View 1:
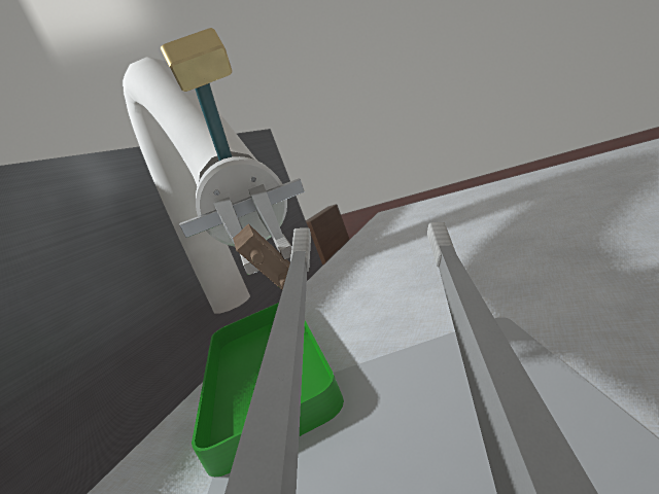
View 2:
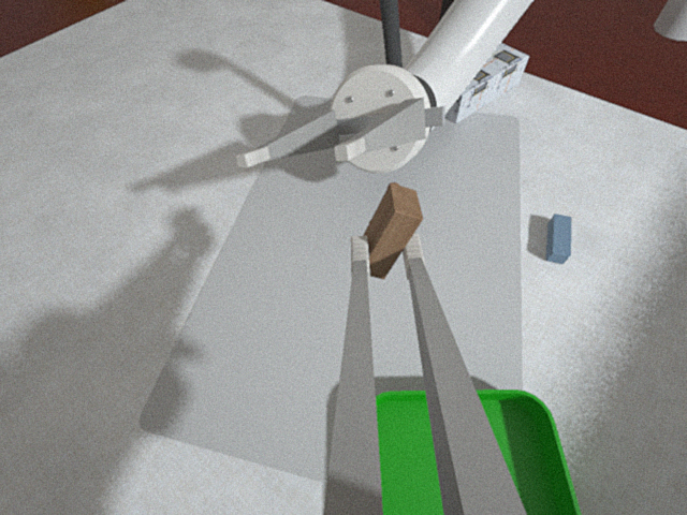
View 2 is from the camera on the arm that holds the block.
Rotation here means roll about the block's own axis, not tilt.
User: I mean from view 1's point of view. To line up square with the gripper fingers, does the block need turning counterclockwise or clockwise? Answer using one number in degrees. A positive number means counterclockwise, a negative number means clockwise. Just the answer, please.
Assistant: -23
